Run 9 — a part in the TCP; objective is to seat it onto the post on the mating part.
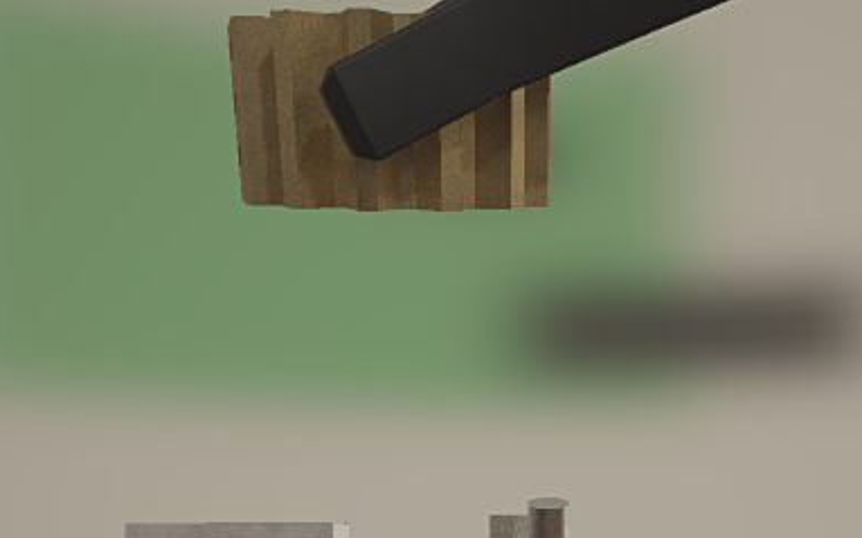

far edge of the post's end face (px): (546, 497)
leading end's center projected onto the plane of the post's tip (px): (409, 444)
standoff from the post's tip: 0.0346 m
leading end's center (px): (398, 202)
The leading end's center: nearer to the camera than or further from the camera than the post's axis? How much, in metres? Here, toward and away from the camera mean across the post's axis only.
further, 0.0322 m
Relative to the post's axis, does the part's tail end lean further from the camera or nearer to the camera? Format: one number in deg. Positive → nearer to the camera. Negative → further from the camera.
+2
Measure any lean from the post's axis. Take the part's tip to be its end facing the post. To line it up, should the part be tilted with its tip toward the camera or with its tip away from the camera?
Tilt it 2° with its tip toward the camera.
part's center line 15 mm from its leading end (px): (394, 86)
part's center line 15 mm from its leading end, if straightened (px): (393, 86)
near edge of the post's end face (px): (549, 509)
